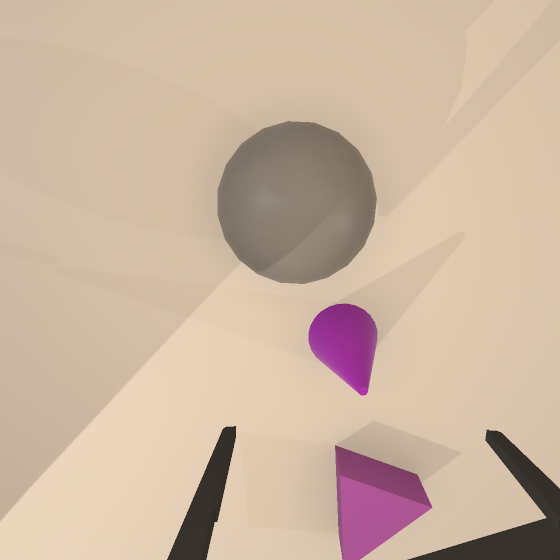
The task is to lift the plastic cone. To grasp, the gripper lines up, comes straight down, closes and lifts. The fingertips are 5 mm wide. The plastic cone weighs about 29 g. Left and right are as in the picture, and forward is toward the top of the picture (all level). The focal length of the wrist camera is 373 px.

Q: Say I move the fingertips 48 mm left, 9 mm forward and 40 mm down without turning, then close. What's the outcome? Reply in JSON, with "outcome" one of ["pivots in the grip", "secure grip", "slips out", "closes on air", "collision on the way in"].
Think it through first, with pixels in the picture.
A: Open fingertips: (151, 364) and (348, 366)
Their height above the table: 43 mm
Way in: a finger hits the plastic cone at (358, 390).
Answer: {"outcome": "collision on the way in"}

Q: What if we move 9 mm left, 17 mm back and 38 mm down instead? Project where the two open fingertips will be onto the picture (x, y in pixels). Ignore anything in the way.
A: (230, 413) and (425, 416)

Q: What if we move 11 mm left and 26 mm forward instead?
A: (206, 370) and (465, 373)

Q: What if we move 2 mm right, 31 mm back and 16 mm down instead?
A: (247, 469) and (464, 472)

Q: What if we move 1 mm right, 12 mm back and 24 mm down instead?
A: (245, 421) and (456, 424)

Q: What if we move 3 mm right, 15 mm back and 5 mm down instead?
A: (244, 454) and (481, 458)

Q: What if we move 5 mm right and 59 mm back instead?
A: (250, 552) and (479, 557)
